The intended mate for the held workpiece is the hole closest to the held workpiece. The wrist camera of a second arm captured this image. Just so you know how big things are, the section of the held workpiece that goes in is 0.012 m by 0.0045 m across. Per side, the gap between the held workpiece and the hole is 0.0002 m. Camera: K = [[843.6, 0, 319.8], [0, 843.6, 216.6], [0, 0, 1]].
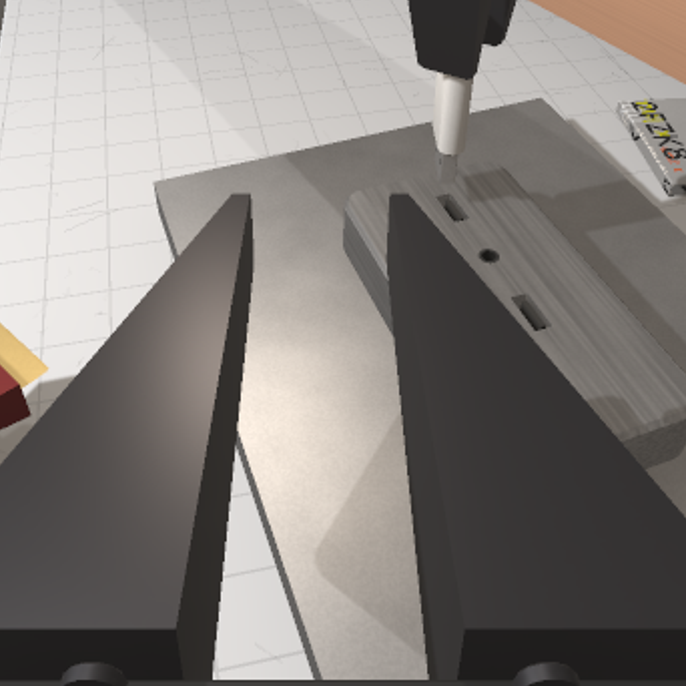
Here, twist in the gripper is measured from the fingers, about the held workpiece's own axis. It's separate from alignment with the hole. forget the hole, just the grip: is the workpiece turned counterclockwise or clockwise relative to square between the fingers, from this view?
counterclockwise

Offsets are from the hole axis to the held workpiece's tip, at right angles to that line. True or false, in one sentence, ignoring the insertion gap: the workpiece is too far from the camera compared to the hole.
True, it is too far from the camera.

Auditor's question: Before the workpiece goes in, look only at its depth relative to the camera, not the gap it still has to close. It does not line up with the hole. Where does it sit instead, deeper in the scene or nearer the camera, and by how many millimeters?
Deeper in the scene, 5.7 mm

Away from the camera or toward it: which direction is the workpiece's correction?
Toward the camera.

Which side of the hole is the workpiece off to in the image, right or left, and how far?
Left, 3.4 mm

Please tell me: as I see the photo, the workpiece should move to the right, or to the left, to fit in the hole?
To the right

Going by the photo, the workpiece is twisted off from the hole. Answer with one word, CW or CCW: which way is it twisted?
CW
